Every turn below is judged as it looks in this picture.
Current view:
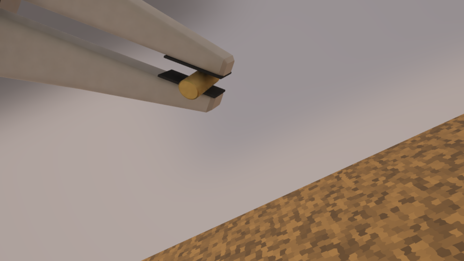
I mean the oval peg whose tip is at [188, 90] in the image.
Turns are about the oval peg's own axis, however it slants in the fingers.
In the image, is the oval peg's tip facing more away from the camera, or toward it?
Toward
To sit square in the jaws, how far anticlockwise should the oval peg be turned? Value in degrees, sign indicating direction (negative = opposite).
21
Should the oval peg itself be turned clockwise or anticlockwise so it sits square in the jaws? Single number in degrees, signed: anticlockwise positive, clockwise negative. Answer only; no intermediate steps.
21
